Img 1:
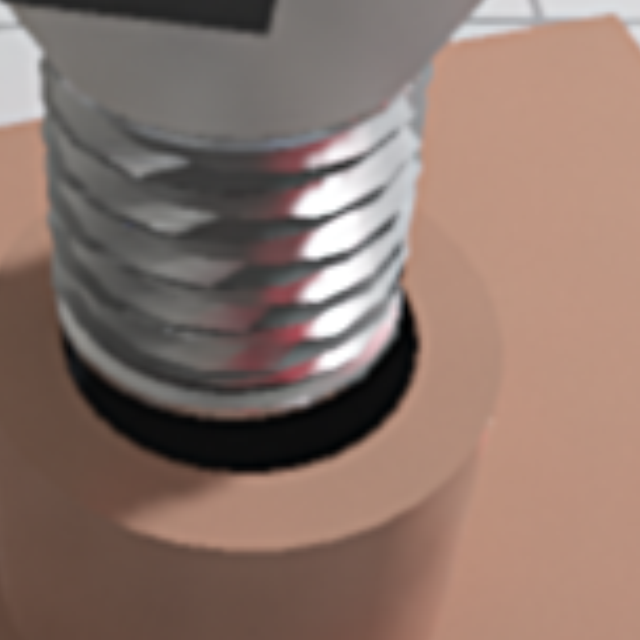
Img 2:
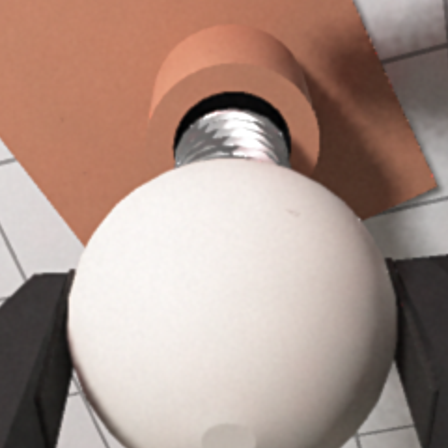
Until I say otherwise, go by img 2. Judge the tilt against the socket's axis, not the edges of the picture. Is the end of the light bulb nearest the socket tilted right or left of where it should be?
right
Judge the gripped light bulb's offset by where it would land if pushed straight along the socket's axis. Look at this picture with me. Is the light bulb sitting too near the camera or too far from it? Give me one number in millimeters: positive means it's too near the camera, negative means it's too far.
-1.2 mm
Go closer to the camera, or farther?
Closer.
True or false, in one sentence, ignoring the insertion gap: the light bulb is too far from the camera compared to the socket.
True, it is too far from the camera.
